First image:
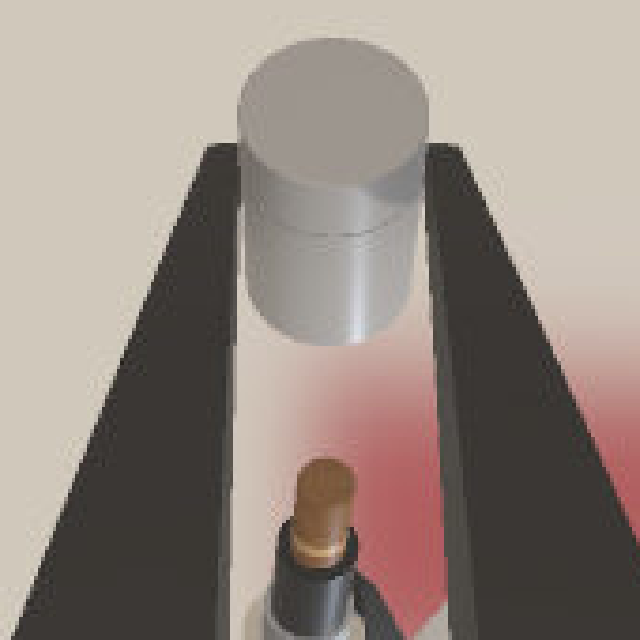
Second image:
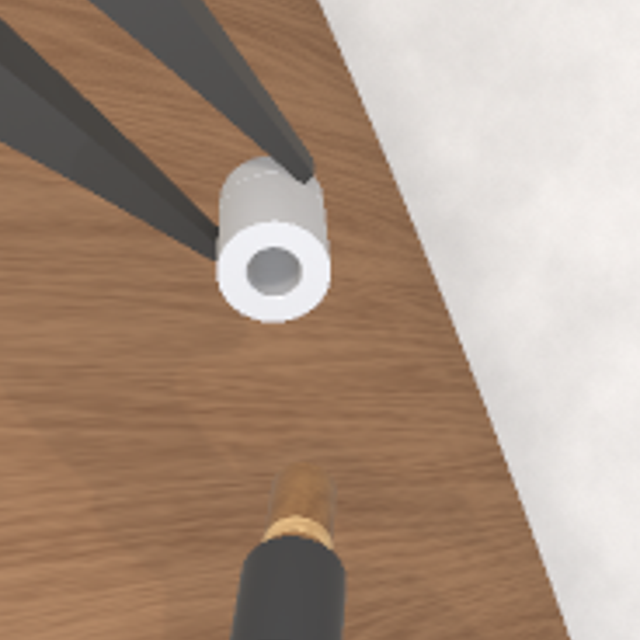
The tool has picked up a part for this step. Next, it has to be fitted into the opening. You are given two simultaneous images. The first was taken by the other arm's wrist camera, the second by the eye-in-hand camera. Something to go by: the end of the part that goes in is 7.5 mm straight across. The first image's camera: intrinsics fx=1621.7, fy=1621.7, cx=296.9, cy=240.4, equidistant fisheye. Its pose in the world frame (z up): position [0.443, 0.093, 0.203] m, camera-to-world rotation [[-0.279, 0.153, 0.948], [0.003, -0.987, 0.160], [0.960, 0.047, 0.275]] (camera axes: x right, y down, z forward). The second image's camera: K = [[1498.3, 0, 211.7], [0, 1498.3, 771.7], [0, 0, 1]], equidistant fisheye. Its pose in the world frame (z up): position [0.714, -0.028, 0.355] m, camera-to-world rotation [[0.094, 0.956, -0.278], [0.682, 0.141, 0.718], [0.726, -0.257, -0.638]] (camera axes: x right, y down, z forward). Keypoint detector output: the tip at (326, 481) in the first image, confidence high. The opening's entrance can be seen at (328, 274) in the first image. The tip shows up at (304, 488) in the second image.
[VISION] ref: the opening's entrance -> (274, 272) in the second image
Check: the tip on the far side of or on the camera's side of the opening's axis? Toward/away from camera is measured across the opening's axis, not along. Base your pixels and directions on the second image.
Far side
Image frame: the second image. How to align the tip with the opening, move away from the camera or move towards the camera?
Towards
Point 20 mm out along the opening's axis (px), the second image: (276, 338)
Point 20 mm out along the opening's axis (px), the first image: (325, 375)
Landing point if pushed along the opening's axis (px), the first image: (335, 248)
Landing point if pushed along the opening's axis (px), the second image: (292, 282)
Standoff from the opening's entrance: 53 mm
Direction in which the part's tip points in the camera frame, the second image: [0.11, -0.70, 0.71]
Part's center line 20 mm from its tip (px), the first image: (316, 554)
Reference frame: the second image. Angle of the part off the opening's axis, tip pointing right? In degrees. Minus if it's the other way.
5
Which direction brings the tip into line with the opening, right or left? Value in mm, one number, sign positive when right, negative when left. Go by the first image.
-1
